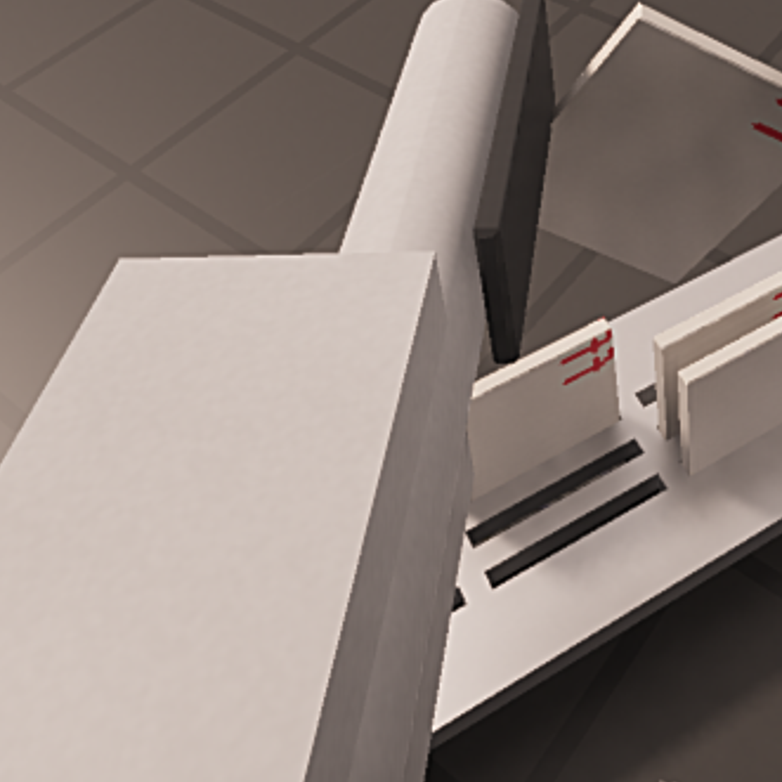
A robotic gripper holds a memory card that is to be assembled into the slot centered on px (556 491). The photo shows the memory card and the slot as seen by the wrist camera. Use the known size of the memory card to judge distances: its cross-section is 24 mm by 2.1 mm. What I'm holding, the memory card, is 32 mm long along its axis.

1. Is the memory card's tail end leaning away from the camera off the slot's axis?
no
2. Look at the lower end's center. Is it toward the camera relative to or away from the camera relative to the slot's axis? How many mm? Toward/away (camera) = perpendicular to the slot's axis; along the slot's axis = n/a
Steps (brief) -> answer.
Lower end at [582, 238], slot at [556, 491]
Gap along the axis ≈ 41.0 mm
Pushed straight in, it lands at [605, 448]
Its miss has a component of 33.9 px away from the camera
Scale that way ≈ 7.14 px/mm
Offset = 33.9 / 7.14 = 4.7 mm
Answer: away, 4.7 mm
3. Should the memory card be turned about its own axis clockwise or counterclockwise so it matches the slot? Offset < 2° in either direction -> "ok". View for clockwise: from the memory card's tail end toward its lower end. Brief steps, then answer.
Across its lower end, its midline runs from [485, 198] to [674, 277]
Matched to the slot, that would run from [492, 252] to [662, 226]
So it's rolled about 32° clockwise
Answer: counterclockwise
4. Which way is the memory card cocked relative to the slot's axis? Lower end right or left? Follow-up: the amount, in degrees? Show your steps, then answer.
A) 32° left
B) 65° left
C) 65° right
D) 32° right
Lower end at [582, 238]
30 mm back along its center line: [735, 74]
If it were straight, that would be at [559, 27]
The difference has a component of 167.9 px right
At about 10.41 px/mm, that's 167.9 / 10.41 = 16.1 mm
Its tail end leans asin(16.1 / 30) = 32° that way, so its lower end points left
Answer: A
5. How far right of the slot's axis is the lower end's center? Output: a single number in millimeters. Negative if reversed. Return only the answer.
6.9
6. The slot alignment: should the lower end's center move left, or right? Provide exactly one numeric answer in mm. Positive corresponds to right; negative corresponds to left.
-6.9
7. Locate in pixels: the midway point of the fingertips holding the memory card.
[693, 40]
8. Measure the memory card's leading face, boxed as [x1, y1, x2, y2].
[483, 190, 674, 284]
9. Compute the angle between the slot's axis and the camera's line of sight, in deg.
31°
